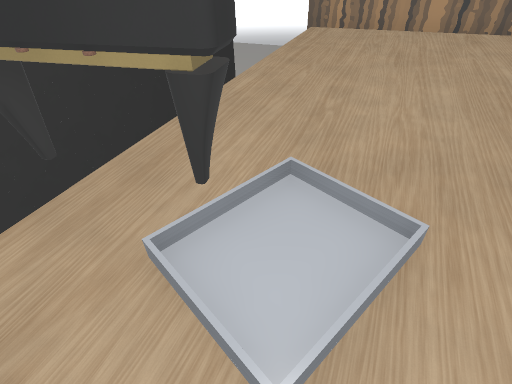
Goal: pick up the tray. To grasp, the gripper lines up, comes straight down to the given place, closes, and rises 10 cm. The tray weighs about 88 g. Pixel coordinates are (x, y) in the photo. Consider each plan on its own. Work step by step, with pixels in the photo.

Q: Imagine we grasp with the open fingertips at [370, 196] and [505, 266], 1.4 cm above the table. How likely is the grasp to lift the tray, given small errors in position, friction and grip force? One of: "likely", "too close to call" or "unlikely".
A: Way in: clear.
Between the pads: nothing. They close 0.3 cm to the side of it.
Answer: unlikely

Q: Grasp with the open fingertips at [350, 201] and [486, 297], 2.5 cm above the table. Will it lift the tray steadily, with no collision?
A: Way in: clear.
Between the pads: nothing. They close 0.5 cm short of it.
Answer: No
